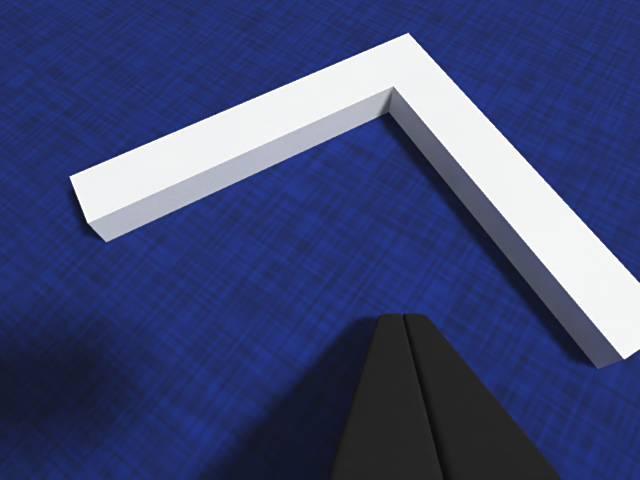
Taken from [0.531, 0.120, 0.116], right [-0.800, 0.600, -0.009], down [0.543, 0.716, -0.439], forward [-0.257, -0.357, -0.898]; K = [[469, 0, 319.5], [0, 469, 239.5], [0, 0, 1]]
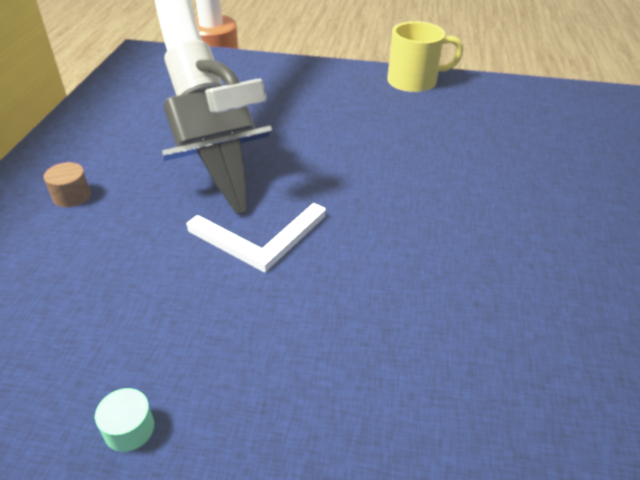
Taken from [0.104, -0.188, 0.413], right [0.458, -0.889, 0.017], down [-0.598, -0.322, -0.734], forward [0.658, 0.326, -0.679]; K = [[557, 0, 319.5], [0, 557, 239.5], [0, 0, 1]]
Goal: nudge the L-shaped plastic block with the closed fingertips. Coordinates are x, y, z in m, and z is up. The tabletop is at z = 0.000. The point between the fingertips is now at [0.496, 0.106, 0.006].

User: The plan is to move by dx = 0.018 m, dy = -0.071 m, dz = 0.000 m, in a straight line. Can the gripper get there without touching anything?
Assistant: No.

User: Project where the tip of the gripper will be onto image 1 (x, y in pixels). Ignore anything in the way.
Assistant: [186, 162]

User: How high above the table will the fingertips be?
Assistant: 0.006 m
